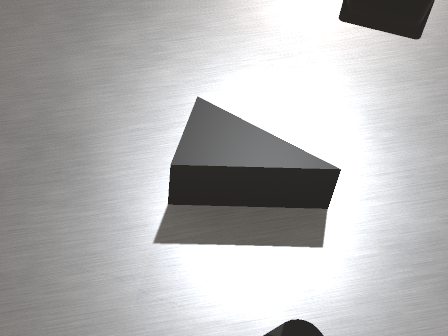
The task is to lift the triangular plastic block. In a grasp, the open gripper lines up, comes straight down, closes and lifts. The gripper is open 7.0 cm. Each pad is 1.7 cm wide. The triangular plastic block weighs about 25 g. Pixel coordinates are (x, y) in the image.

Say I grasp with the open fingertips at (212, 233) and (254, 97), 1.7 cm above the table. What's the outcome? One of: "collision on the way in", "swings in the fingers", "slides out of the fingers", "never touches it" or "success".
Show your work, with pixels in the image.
Way in: clear.
The fingers overlap it by 0.8 cm from their tips.
Width at the pads: 2.8 cm
Once gripped, the pads press on it about 15° from head-on.
Weight: about 25 g
Center of mass: (232, 163), 0.1 cm horizontally from the middle of where it's gripped
The pads can hold that.
Answer: success
